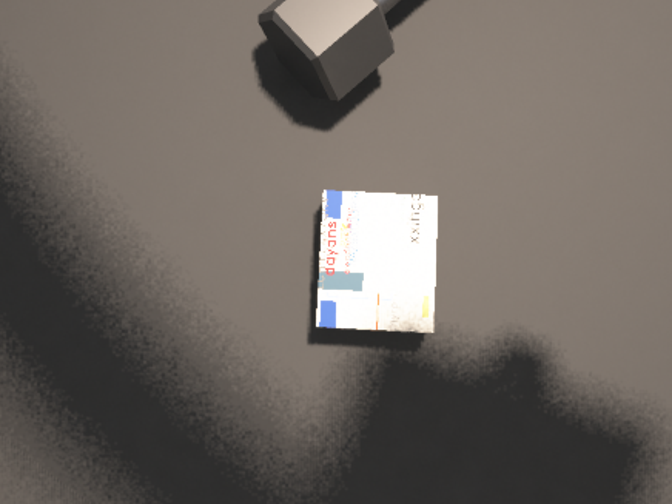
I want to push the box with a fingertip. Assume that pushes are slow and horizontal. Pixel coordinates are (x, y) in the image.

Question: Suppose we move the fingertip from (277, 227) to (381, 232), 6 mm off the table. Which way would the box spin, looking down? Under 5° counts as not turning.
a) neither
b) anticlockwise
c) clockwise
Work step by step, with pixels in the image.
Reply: In the image, it goes mostly right.
The center of mass is at (375, 263).
The push's line passes above the center of mass.
Pushing right, above the center of mass, turns it clockwise.
Answer: c
